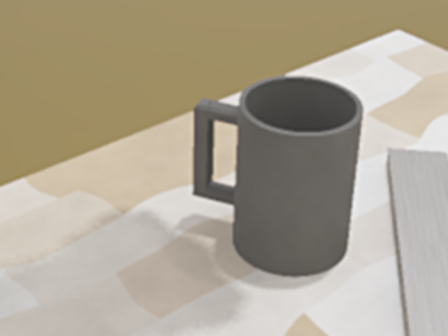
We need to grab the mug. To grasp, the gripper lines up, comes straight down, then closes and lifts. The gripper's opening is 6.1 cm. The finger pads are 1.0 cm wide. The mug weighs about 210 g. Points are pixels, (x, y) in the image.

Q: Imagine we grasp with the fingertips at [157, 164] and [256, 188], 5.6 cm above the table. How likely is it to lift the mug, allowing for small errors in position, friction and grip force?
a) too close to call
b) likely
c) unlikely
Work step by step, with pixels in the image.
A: Way in: a finger hits the mug at [273, 128].
Answer: c
